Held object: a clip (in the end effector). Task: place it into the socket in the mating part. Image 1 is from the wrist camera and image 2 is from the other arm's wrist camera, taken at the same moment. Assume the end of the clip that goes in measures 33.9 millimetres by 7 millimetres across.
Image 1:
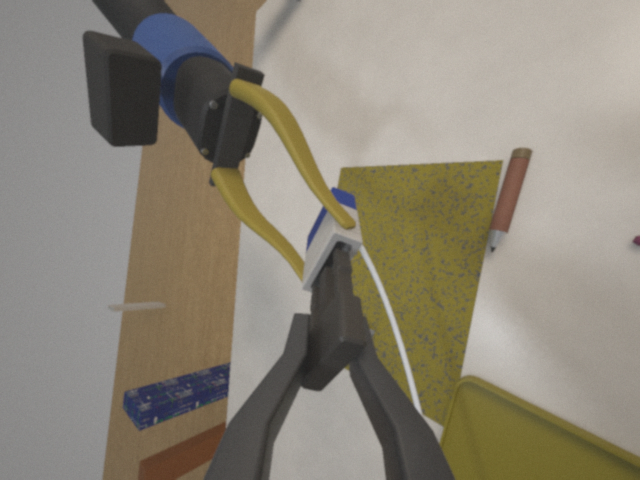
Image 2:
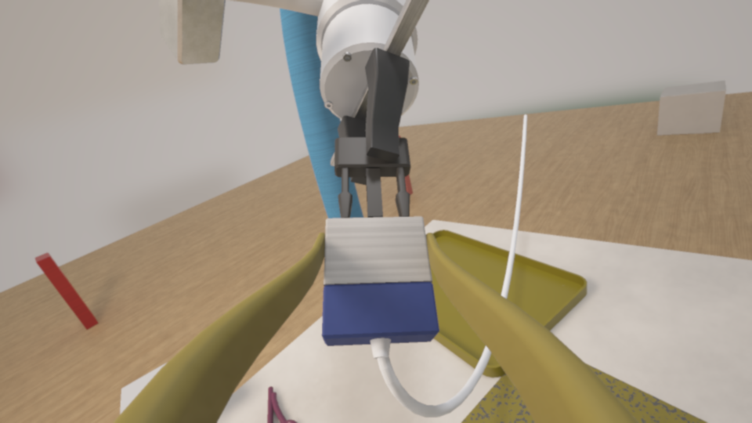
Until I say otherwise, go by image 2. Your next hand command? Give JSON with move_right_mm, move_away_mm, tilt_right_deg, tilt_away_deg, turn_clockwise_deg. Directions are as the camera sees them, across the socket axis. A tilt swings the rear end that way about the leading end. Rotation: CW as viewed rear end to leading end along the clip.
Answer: {"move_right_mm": -0.5, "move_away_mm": 0.0, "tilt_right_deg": 0, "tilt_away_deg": 0, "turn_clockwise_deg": 0}

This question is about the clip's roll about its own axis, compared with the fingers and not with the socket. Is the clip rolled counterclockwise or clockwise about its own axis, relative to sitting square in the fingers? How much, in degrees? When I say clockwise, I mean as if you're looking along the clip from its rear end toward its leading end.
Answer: Clockwise, 21°
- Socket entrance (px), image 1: (329, 268)
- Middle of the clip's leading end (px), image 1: (329, 272)
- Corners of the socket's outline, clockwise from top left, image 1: (337, 239), (353, 245), (323, 292), (309, 287)
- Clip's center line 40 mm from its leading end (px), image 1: (330, 347)
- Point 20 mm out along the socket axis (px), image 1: (330, 299)
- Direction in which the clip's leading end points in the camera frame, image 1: [0.02, -0.60, 0.80]
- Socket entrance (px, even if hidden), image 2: (374, 225)
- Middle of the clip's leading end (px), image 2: (375, 221)
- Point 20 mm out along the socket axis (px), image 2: (372, 189)
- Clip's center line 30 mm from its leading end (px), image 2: (372, 169)
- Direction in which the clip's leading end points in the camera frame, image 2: [0.05, 0.84, -0.54]
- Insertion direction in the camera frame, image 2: [0.05, 0.84, -0.53]
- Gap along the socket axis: 2.5 mm
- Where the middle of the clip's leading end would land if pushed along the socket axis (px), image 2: (375, 225)
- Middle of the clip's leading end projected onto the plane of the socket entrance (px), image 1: (329, 268)

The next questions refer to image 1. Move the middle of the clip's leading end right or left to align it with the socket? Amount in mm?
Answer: Right, 0.2 mm
